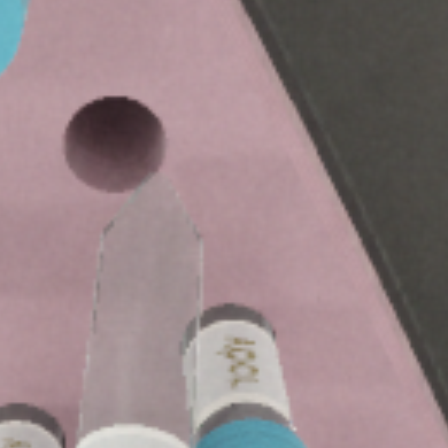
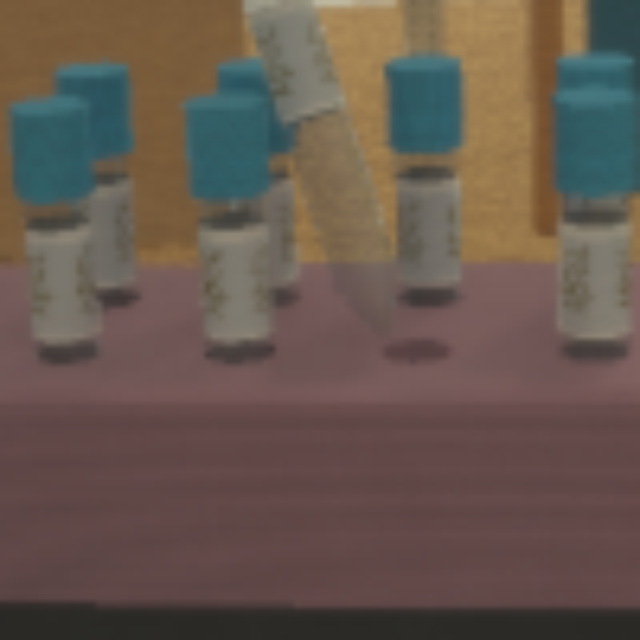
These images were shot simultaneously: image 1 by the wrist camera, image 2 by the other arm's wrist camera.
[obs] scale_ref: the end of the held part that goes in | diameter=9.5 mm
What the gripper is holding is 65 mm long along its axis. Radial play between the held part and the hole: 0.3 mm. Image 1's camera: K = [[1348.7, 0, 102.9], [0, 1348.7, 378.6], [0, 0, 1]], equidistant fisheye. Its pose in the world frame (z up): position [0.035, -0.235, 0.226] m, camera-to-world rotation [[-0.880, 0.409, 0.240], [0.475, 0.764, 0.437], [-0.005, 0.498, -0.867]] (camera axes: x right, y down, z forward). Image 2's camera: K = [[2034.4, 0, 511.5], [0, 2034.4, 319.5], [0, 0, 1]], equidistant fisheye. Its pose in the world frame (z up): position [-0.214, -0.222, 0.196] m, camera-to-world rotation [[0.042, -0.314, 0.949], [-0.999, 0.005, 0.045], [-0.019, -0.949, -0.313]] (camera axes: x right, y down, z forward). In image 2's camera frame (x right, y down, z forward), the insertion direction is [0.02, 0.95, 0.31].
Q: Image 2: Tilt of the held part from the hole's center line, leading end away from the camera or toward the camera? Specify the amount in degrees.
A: toward, 17.0°
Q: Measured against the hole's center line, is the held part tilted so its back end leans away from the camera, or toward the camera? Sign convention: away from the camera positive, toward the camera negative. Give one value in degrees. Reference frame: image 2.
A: 17.0
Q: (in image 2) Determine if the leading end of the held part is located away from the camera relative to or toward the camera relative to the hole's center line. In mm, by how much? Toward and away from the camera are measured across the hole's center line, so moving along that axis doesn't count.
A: toward, 2 mm
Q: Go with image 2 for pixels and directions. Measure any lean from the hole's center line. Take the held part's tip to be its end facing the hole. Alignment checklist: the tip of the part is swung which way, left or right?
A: right
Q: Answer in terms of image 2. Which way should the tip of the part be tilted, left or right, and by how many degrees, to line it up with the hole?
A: Left, 15.8 degrees
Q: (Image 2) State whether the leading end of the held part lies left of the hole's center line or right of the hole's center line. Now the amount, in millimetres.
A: left, 4 mm
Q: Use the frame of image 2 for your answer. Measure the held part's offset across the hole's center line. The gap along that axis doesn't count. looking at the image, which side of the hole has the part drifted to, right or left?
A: left
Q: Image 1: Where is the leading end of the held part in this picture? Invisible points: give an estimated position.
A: [157, 181]
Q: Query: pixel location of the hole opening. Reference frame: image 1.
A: [114, 145]
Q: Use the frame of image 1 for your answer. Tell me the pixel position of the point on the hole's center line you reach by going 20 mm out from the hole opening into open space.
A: [115, 226]
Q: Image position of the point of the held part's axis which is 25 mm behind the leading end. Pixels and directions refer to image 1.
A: [140, 389]
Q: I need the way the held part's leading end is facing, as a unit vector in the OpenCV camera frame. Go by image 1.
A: [0.08, -0.79, 0.61]
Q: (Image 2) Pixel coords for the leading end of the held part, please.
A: [385, 334]
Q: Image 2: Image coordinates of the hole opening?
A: [416, 351]
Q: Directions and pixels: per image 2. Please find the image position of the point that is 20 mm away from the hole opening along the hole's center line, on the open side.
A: [411, 214]
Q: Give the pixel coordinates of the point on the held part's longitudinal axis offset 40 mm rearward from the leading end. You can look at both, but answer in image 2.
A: [297, 62]
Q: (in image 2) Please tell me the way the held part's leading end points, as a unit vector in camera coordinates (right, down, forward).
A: [0.31, 0.95, 0.04]
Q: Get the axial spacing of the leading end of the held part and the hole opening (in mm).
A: 3 mm
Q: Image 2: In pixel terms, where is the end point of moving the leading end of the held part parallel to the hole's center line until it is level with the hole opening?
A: [385, 356]
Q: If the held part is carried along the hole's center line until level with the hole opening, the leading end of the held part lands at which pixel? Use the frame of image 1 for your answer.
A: [156, 169]
